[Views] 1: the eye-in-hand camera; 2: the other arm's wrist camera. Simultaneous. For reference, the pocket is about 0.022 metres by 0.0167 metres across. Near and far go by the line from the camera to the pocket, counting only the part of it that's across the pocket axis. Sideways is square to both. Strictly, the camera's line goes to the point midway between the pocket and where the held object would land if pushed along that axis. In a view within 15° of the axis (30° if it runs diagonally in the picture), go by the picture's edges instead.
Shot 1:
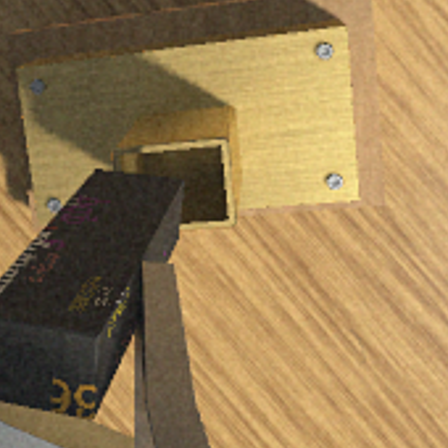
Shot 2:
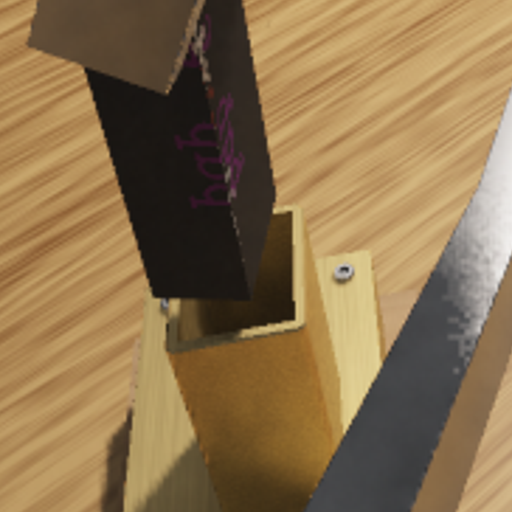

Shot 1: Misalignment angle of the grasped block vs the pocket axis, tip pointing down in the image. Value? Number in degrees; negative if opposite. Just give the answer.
-3
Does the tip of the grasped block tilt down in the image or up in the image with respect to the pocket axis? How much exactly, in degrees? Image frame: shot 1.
Up, 3°
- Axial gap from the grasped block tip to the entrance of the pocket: 1.3 cm
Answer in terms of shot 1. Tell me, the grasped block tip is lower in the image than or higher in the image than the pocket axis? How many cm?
Lower, 0.1 cm
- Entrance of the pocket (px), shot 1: (173, 187)
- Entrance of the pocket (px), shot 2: (237, 272)
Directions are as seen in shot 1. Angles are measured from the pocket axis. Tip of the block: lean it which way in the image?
Left
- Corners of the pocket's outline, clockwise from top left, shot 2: (184, 228), (292, 210), (295, 320), (176, 342)
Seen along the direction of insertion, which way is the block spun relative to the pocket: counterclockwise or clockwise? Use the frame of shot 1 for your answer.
It's spun clockwise.
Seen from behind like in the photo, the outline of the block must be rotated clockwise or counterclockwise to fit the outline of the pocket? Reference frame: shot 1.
counterclockwise
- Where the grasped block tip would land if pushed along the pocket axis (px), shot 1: (144, 188)
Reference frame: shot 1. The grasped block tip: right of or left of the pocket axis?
Left
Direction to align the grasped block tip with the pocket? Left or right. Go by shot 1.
Right
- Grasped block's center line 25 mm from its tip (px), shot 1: (111, 243)
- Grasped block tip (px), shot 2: (218, 246)
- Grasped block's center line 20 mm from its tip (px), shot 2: (195, 150)
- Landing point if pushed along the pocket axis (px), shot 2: (235, 305)
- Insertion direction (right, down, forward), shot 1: [0.27, -0.24, 0.93]
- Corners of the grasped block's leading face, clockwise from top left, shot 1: (96, 168), (184, 178), (178, 238), (92, 226)
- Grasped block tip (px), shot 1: (137, 203)
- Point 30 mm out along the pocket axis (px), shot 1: (159, 223)
